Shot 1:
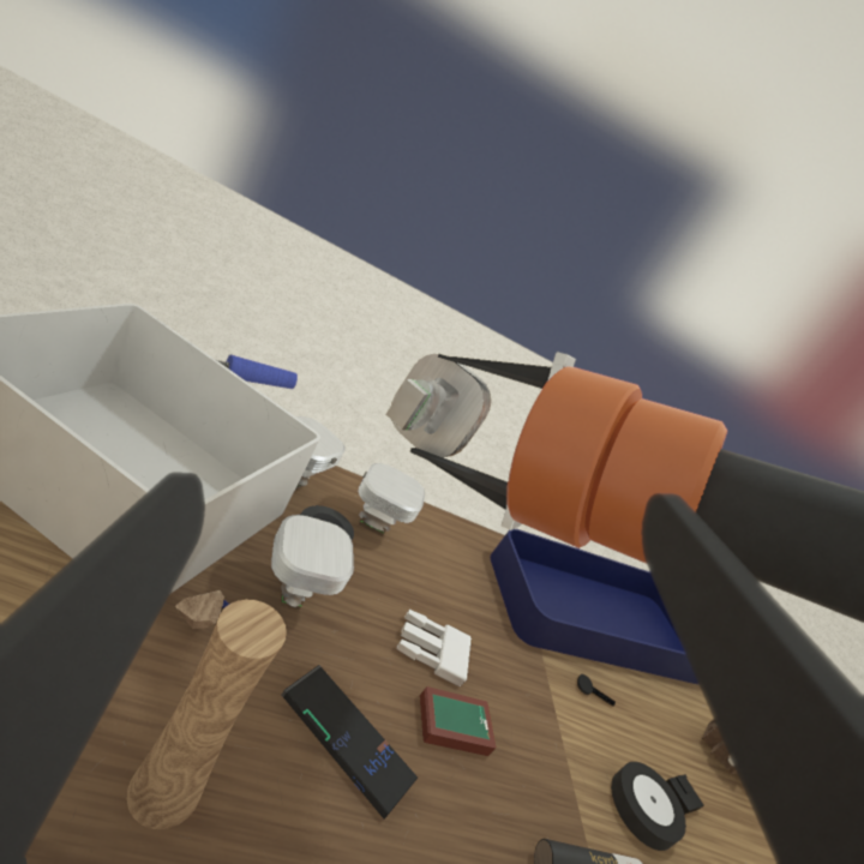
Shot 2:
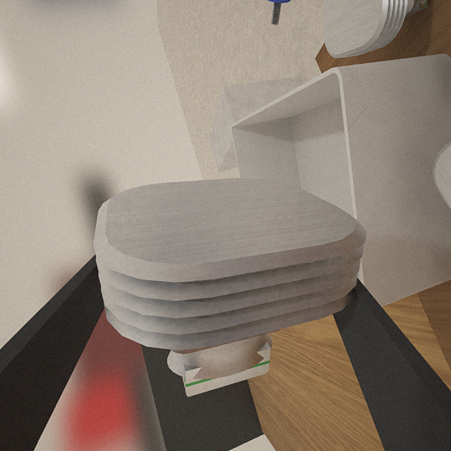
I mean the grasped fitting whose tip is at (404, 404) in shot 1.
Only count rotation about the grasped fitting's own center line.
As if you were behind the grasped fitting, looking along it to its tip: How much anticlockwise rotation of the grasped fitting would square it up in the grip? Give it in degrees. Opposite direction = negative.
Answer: -20

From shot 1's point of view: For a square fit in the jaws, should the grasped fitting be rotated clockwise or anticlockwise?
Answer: anticlockwise

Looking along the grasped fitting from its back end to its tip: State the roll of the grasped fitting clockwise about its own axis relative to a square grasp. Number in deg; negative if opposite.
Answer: -20

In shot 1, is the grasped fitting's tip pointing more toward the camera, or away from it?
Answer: toward

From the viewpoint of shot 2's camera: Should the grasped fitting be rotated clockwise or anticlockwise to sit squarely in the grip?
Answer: clockwise
